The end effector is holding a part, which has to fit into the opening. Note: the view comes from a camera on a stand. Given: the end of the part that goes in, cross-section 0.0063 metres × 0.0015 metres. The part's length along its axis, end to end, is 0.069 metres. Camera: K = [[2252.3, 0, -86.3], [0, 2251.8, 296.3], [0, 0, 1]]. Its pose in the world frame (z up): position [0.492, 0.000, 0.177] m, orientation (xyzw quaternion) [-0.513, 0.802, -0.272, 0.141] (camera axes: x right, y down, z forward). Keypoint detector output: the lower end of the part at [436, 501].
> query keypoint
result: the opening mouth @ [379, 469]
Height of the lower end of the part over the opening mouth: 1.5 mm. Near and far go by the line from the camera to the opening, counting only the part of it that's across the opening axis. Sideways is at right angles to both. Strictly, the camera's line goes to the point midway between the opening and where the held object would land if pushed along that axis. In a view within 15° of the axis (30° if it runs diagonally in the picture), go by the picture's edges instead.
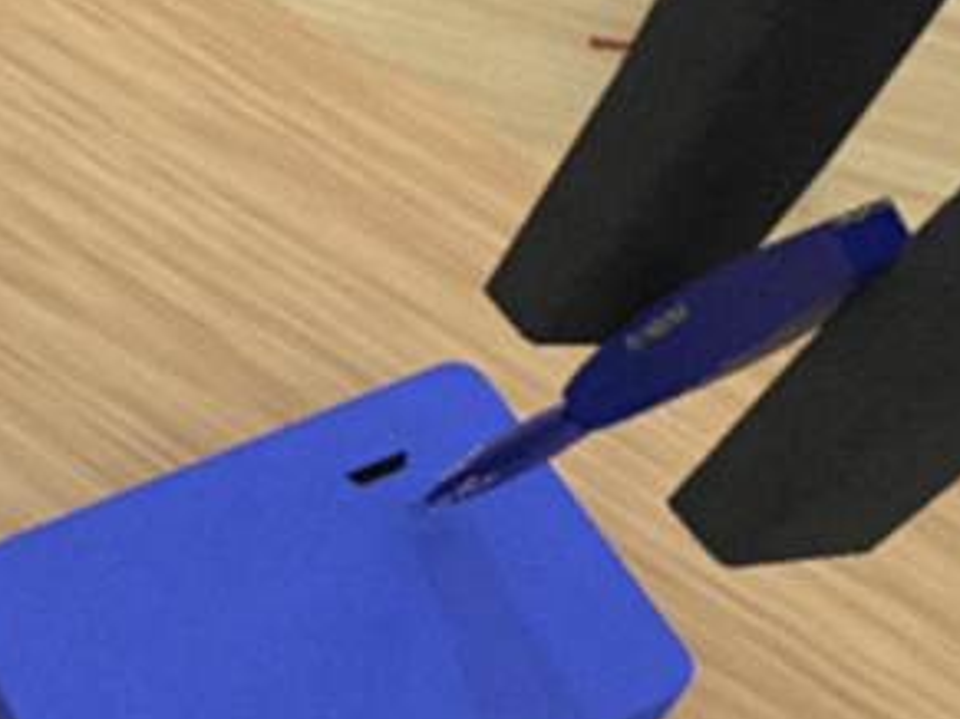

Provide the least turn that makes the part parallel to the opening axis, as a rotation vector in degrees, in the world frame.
[2, 18, 0]
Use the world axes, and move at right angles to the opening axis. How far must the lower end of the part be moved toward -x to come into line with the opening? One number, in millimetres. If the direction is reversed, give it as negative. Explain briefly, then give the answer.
Move to the right ≈ -5.6 mm, along [-0.80, -0.60, 0.00]
Move further from the camera ≈ 1.6 mm, along [0.60, -0.80, 0.00]
x: -5.6 × -0.8 + 1.6 × 0.6 = 5.4 mm
Final answer: -5.4
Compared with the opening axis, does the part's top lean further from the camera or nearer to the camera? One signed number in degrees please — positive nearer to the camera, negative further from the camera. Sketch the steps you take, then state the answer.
Tip at [436, 501]
50 mm back along its center line: [717, 328]
If it were straight, that would be at [609, 138]
The difference has a component of 111.9 px nearer to the camera
At about 10.94 px/mm, that's 111.9 / 10.94 = 10.2 mm
Its top leans asin(10.2 / 50) = 12° that way, so its tip points further from the camera
Final answer: 12
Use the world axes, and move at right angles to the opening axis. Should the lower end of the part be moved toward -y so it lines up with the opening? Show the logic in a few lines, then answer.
Move to the right ≈ -5.6 mm, along [-0.80, -0.60, 0.00]
Move further from the camera ≈ 1.6 mm, along [0.60, -0.80, 0.00]
y: -5.6 × -0.6 + 1.6 × -0.8 = 2.1 mm
Final answer: No
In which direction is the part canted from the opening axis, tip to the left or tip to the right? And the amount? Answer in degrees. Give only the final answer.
13 degrees left
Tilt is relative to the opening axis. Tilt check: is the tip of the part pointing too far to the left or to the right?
left
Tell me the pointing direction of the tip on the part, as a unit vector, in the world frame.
[0.31, -0.03, -0.95]
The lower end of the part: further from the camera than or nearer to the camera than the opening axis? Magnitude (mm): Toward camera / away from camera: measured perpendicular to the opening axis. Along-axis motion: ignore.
1.6 mm nearer
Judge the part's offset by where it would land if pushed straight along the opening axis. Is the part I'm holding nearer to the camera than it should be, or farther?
It's nearer than it should be.
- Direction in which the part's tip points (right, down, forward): [-0.16, 0.32, 0.94]
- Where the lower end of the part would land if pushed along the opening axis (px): [432, 510]
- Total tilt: 18 degrees
